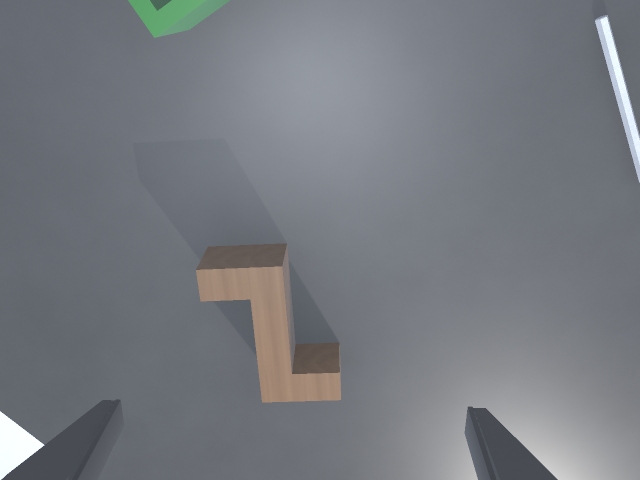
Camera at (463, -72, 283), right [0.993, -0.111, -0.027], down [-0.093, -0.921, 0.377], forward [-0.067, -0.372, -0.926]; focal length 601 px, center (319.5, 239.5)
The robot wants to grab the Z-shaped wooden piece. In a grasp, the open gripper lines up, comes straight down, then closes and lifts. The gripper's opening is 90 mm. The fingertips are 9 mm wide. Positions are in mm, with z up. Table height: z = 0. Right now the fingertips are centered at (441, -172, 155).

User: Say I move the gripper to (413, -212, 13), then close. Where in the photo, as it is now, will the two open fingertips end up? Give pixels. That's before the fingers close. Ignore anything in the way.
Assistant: (179, 302) and (356, 305)

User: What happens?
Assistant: It's held firmly, and lifts cleanly.

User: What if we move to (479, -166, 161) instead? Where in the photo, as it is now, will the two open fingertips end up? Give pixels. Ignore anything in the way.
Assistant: (256, 397) and (624, 404)

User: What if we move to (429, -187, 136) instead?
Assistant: (114, 414) and (411, 420)

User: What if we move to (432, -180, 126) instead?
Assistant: (130, 375) and (417, 381)

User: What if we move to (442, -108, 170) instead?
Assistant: (24, 201) and (475, 207)

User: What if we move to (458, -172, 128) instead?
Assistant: (205, 350) and (503, 355)

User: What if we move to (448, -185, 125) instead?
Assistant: (184, 383) and (469, 388)

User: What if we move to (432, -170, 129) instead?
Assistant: (119, 355) and (415, 360)
